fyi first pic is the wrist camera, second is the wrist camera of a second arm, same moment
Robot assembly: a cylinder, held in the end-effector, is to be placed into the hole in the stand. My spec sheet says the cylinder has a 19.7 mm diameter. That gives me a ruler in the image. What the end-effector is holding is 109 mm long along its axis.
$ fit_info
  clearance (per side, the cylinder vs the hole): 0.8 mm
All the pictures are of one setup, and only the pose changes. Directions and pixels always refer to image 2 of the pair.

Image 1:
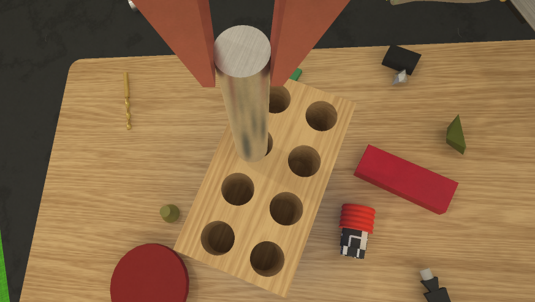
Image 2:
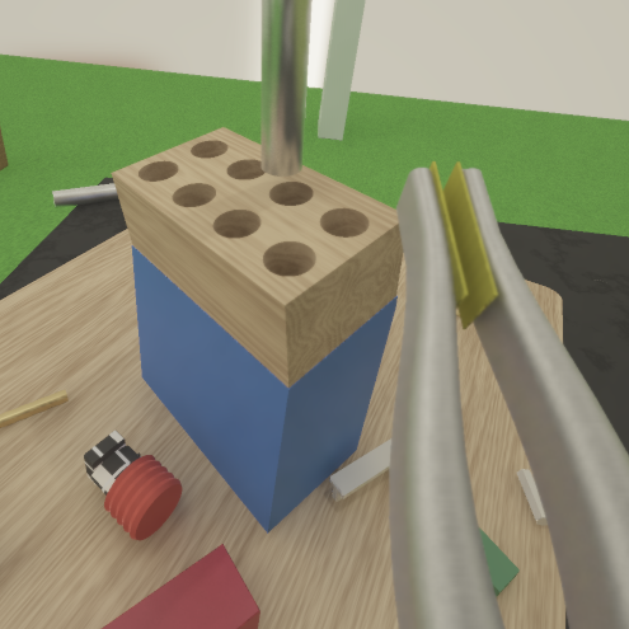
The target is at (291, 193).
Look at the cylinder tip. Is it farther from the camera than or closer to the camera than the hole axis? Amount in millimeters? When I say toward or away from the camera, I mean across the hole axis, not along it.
farther, 5.9 mm

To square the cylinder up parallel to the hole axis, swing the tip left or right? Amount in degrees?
right, 4°
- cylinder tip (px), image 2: (281, 166)

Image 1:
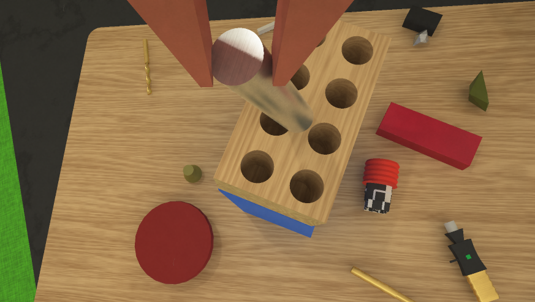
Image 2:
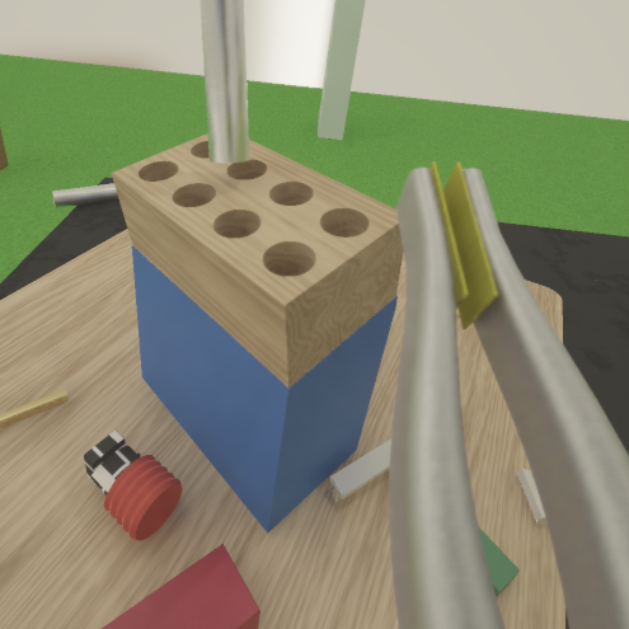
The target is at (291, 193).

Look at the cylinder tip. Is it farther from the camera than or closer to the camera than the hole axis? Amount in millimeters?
farther, 16.3 mm

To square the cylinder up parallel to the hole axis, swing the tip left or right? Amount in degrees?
right, 3°
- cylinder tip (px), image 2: (229, 159)

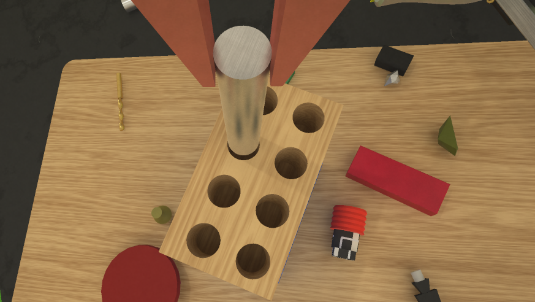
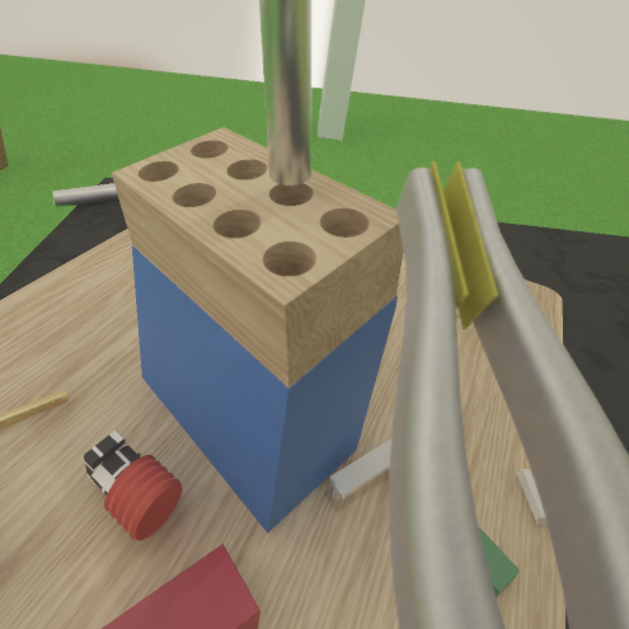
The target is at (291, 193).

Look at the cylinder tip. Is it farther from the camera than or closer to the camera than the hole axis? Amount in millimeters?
0.0 mm

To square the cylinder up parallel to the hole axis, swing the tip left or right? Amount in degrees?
0°
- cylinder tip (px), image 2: (290, 174)

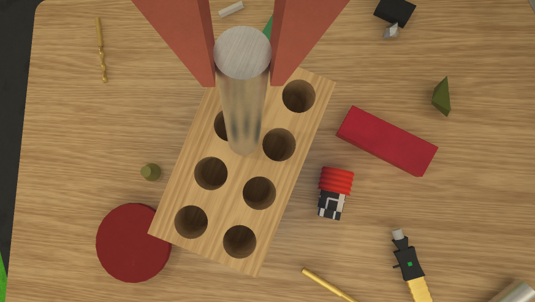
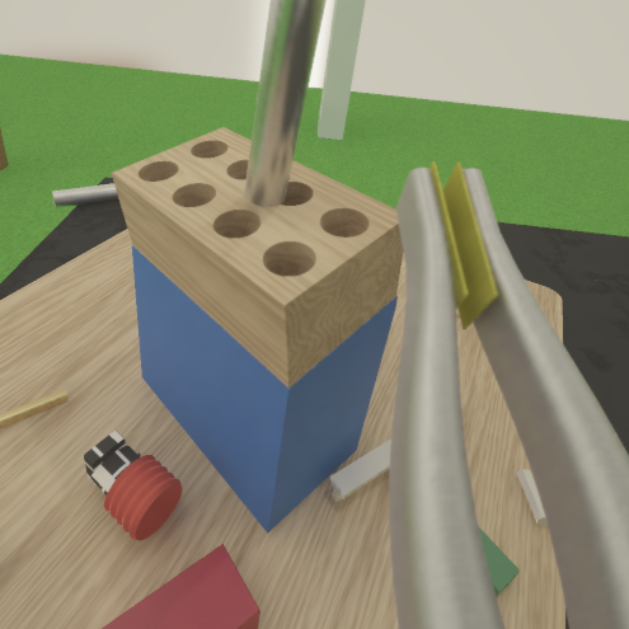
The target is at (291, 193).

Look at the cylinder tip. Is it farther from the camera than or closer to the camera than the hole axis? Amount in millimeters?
closer, 2.9 mm

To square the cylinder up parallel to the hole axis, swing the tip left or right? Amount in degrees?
right, 11°
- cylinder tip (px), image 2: (265, 194)
